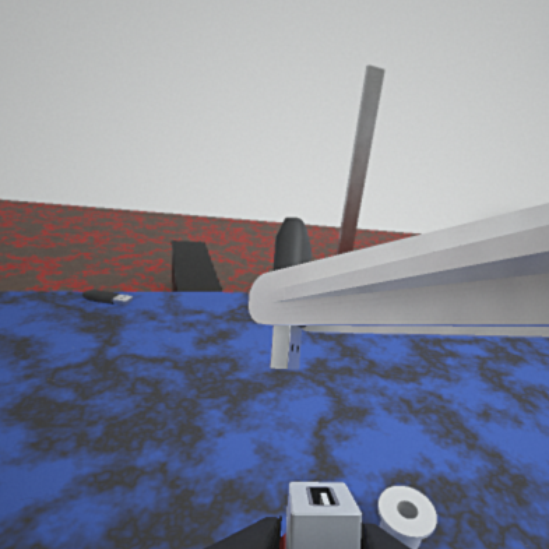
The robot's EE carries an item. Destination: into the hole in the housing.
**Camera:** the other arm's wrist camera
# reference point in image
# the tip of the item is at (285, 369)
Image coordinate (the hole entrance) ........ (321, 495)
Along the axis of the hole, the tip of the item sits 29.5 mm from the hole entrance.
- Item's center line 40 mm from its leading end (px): (295, 223)
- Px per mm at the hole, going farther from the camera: 1.4
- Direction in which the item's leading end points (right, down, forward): [-0.05, 0.99, -0.13]
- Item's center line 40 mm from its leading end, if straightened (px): (295, 223)
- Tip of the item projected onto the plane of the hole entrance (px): (277, 487)

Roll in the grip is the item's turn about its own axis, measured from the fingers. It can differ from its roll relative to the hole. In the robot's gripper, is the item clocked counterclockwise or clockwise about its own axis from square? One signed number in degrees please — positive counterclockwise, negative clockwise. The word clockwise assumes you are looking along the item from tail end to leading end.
31

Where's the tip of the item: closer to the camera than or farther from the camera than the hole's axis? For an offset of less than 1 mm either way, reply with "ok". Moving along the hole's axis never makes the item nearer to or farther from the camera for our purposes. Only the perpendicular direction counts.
Farther

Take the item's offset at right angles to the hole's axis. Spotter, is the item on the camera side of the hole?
No

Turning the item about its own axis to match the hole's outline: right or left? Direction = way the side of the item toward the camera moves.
Right

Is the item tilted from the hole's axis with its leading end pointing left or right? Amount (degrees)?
0 deg

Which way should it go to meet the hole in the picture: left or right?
Right

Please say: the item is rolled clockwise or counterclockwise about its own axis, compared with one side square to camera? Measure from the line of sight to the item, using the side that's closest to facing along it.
Clockwise
